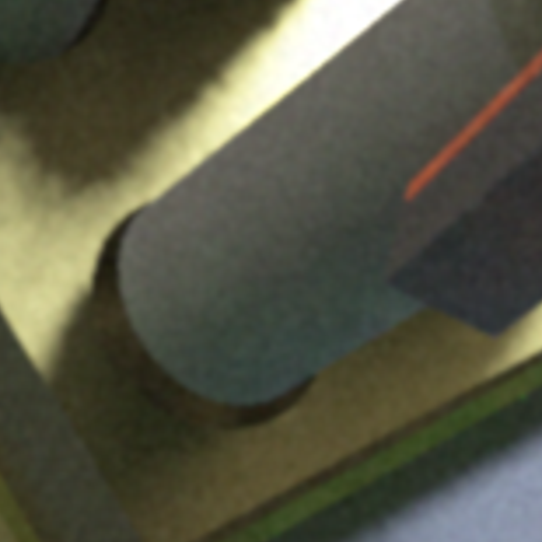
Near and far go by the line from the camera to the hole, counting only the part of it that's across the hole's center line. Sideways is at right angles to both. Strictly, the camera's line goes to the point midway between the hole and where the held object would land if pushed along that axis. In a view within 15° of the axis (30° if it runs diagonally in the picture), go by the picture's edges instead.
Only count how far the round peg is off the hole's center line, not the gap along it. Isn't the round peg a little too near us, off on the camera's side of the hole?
Yes
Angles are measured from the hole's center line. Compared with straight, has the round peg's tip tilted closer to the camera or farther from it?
Closer to the camera.
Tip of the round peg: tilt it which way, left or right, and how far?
7° to the right
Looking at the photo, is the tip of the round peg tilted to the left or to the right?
To the left.
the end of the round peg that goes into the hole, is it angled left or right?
left
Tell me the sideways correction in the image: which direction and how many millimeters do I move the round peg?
Right, 1 mm
